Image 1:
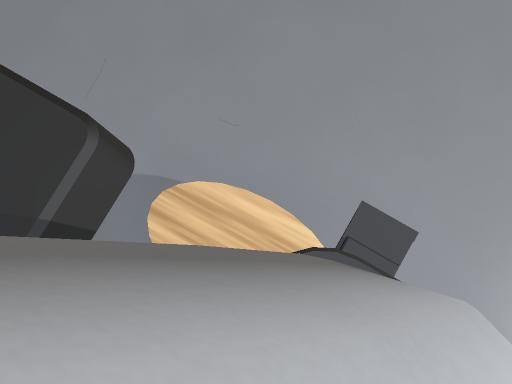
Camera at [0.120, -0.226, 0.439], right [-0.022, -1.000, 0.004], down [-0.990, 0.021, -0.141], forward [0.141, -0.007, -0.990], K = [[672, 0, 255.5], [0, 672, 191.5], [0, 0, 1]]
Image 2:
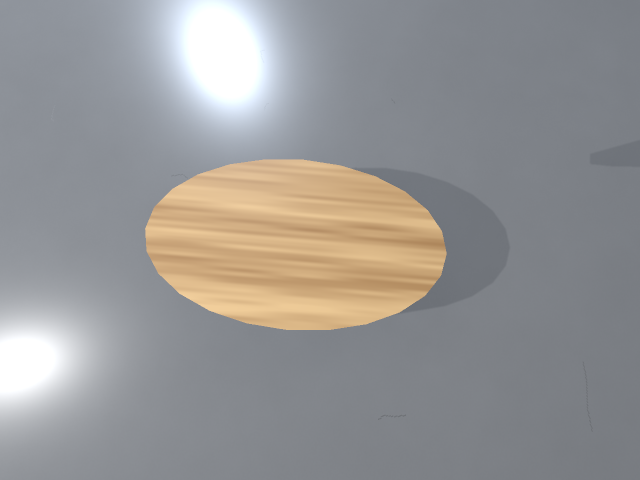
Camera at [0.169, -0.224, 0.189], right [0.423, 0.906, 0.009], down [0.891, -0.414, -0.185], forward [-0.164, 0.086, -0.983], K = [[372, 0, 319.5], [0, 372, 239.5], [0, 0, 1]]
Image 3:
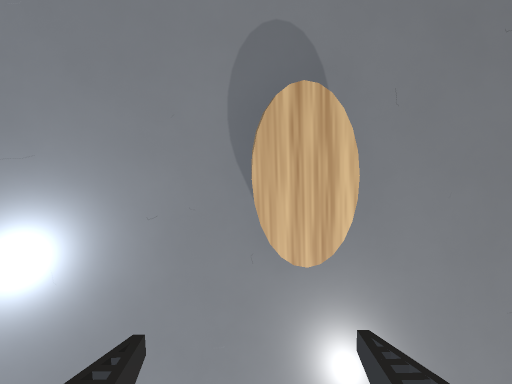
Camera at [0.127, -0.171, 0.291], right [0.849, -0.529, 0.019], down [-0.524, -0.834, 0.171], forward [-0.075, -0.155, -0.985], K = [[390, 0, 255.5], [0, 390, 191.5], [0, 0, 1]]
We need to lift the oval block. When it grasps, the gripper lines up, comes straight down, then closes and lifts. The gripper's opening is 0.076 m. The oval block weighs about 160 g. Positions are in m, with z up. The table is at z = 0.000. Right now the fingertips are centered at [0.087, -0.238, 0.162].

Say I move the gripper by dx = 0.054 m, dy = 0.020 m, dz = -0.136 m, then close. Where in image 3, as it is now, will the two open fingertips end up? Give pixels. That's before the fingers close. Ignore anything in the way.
[246, 172] and [357, 170]

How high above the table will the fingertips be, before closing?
0.027 m

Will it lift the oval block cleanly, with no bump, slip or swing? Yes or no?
Yes

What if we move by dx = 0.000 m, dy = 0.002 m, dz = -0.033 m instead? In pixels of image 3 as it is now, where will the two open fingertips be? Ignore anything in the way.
[162, 300] and [334, 296]

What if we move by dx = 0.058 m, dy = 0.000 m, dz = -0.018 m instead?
[280, 245] and [472, 242]
